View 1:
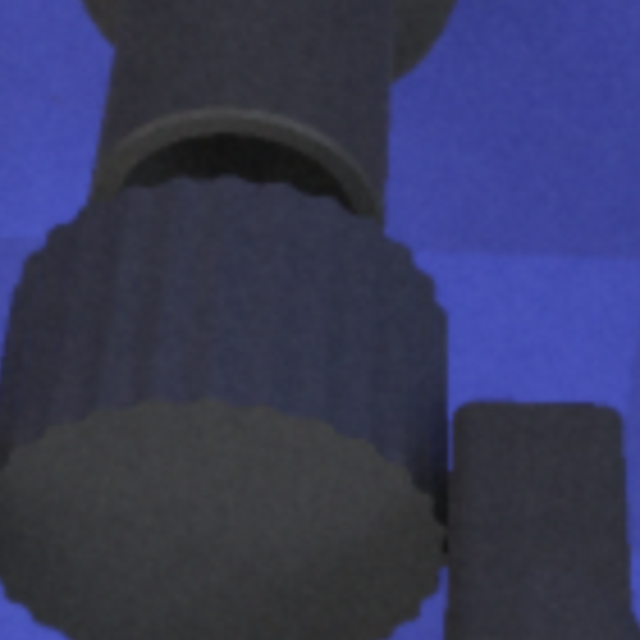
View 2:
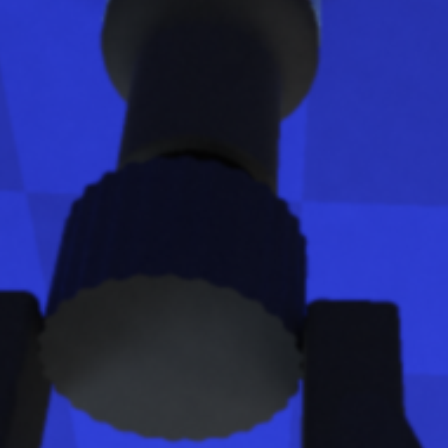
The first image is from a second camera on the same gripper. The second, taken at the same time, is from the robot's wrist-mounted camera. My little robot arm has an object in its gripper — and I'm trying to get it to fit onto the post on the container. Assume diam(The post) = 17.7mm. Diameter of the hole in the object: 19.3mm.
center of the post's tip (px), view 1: (236, 225)
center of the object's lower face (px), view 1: (230, 333)
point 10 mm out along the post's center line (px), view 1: (222, 350)
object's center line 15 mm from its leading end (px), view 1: (212, 546)
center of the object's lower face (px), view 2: (186, 249)
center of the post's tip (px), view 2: (195, 200)
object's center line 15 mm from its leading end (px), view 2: (171, 363)
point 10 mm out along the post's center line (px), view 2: (187, 268)
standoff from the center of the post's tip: 8.0 mm
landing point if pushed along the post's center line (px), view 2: (192, 194)
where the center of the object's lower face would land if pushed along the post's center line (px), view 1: (241, 234)

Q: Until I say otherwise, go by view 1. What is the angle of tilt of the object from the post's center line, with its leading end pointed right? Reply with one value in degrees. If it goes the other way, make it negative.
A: -1

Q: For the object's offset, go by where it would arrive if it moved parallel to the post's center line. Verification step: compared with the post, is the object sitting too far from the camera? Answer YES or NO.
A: YES

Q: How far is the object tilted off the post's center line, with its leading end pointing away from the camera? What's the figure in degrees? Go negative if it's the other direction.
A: -1
